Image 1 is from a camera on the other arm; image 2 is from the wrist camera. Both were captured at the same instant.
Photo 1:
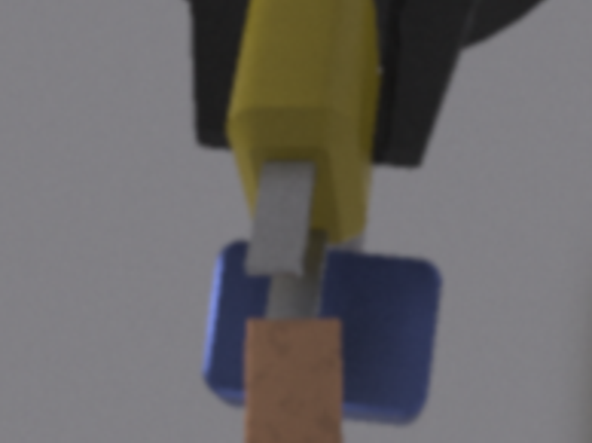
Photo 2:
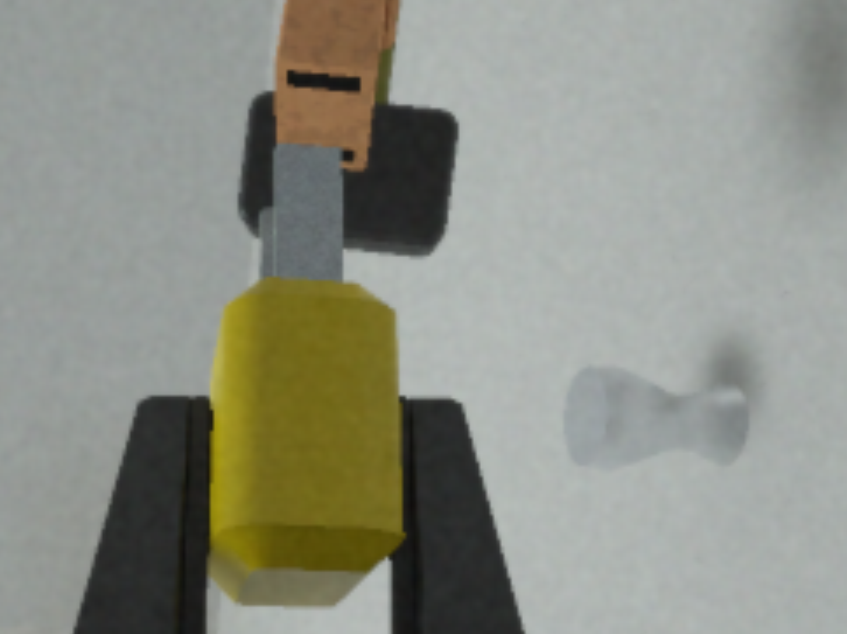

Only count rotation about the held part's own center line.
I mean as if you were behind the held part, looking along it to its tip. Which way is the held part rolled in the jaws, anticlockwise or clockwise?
Clockwise
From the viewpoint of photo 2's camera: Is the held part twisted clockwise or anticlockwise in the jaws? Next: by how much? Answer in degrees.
8° clockwise
